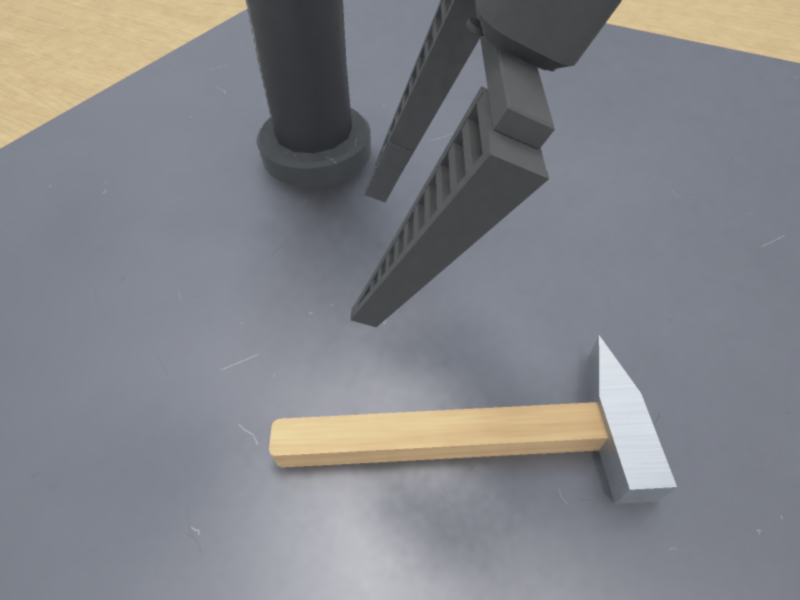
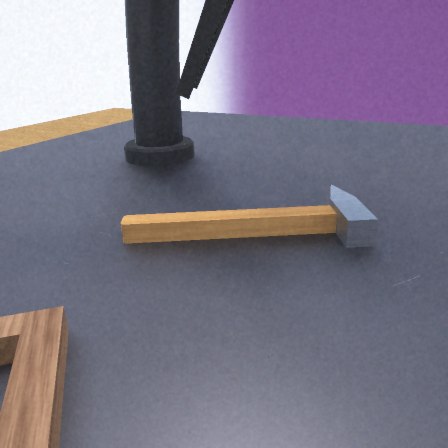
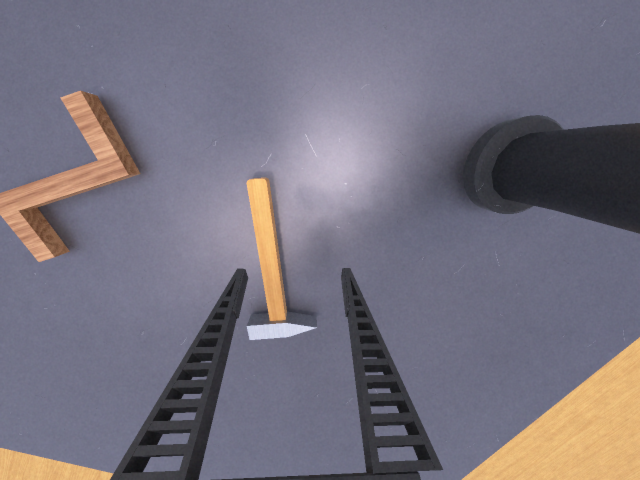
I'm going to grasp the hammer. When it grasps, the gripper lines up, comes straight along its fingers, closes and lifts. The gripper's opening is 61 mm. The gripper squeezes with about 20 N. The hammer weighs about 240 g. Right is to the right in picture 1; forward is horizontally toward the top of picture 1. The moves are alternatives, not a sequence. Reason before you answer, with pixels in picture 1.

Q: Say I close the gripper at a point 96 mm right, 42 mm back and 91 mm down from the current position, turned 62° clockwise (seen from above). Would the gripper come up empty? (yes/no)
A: Open fingertips: (525, 470) and (627, 415)
Their height above the table: 13 mm
Way in: a finger hits the hammer at (651, 420).
Answer: yes

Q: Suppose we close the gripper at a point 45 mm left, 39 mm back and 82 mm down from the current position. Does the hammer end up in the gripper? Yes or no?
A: Open fingertips: (272, 497) and (294, 375)
Their height above the table: 21 mm
Way in: clear.
Between the pads: nothing. They close 4 mm short of it.
Answer: No

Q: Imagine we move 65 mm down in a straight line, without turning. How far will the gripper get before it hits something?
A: Path of the gripper's tip: (370, 250) to (378, 342)
Height above the table: 104 mm to 39 mm
Nothing is in the way.
Answer: All the way

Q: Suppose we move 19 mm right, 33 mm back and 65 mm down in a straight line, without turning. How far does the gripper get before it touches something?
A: Path of the gripper's tip: (370, 250) to (418, 402)
Height above the table: 104 mm to 38 mm
Nothing is in the way.
Answer: All the way
